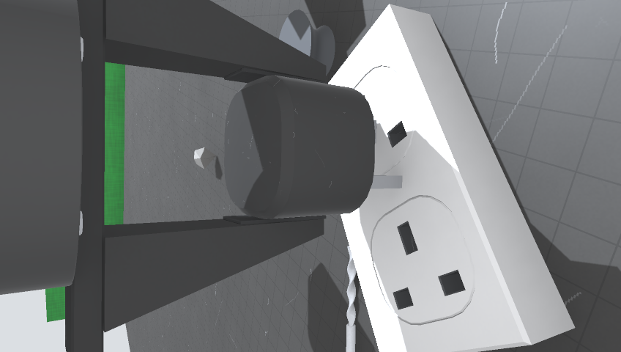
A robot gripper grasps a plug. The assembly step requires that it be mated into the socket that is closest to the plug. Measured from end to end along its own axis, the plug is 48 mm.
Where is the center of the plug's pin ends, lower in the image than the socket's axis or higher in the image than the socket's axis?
Lower

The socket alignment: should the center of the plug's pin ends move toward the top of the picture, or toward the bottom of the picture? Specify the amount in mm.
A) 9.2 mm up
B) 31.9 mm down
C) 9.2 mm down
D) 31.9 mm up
A

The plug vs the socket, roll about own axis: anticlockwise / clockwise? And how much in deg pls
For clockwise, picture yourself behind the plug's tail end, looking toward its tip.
27° clockwise

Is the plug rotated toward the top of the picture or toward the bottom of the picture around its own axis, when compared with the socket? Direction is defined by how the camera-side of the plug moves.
Down

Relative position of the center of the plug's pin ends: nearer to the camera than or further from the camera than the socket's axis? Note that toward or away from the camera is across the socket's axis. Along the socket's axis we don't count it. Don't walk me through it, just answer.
Nearer

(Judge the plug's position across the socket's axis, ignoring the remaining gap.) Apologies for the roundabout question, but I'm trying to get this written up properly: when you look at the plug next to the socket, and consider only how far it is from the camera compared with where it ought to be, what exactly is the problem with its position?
It's too close to the camera

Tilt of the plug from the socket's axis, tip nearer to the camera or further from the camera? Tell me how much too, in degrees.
4° further

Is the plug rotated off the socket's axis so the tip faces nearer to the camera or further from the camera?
Further

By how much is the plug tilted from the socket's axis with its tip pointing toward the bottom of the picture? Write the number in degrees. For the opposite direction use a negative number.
2

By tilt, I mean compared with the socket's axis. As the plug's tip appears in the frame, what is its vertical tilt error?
Tip tilted down

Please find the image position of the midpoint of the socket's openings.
[369, 127]

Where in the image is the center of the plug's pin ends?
[373, 153]

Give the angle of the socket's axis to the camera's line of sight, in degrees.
52

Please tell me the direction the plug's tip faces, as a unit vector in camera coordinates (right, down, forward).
[0.82, 0.00, 0.57]

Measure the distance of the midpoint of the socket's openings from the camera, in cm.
14.7 cm

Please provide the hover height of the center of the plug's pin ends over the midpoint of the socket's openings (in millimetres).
1.0

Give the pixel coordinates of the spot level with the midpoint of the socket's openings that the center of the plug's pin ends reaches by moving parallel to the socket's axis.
[375, 153]

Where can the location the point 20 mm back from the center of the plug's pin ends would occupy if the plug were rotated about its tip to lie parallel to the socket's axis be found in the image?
[325, 153]

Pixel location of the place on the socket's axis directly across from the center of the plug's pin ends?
[367, 127]

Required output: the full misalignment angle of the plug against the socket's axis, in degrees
5
